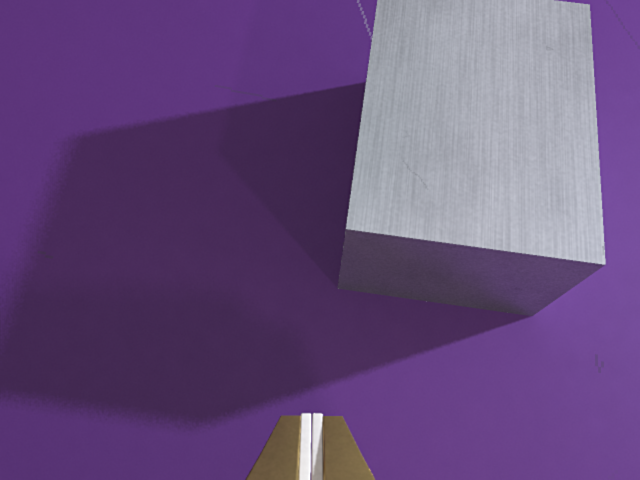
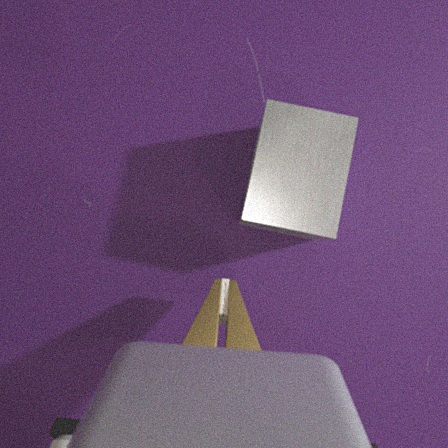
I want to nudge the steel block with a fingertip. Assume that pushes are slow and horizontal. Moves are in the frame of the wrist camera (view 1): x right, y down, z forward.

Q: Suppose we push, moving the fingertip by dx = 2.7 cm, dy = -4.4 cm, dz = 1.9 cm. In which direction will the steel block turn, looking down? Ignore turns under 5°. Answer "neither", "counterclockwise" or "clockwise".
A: neither
